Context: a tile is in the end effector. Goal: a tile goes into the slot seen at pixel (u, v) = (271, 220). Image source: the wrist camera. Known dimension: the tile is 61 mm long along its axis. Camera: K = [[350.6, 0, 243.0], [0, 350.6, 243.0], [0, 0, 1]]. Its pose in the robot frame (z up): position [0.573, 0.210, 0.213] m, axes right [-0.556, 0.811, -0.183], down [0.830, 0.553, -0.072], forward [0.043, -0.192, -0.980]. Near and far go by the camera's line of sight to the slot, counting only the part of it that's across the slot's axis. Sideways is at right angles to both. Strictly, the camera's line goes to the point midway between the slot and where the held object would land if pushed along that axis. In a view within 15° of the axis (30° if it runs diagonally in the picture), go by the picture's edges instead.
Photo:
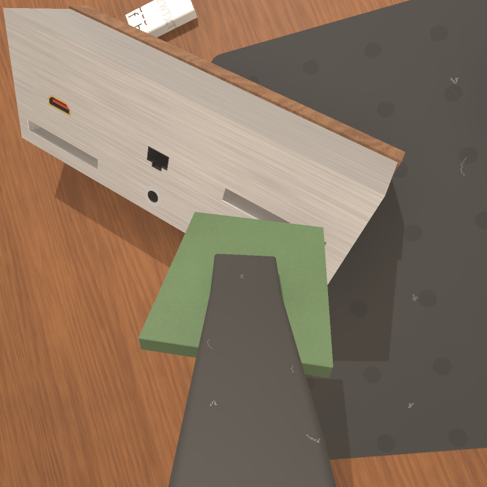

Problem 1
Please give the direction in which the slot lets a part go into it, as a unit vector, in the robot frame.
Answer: [-0.62, -0.05, -0.78]
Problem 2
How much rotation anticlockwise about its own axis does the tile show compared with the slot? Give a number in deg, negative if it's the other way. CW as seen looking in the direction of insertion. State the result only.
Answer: +13
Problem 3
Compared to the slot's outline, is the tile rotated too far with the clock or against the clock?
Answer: against
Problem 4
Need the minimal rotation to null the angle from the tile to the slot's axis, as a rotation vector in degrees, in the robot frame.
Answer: [15, 2, -12]
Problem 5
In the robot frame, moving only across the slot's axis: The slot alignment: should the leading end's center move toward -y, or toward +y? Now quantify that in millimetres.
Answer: +y, 1.2 mm
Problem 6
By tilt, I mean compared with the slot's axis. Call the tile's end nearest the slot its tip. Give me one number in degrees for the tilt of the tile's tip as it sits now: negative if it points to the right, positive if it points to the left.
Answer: +18°
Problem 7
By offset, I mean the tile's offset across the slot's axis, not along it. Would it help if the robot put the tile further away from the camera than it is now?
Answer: Yes
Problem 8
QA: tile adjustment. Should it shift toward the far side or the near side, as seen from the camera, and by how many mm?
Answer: Far side, 8.8 mm
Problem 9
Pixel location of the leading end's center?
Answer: (257, 224)
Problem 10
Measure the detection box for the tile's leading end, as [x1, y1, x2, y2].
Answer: [194, 211, 323, 237]
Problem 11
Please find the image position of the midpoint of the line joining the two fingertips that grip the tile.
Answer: (243, 280)
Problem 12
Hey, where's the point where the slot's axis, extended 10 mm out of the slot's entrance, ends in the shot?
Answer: (262, 230)
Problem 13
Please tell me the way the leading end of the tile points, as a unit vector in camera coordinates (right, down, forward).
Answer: [0.14, -0.62, 0.78]
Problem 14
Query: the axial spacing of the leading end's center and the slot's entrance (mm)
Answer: 20.8 mm
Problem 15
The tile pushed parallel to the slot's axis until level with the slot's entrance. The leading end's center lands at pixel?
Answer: (277, 203)
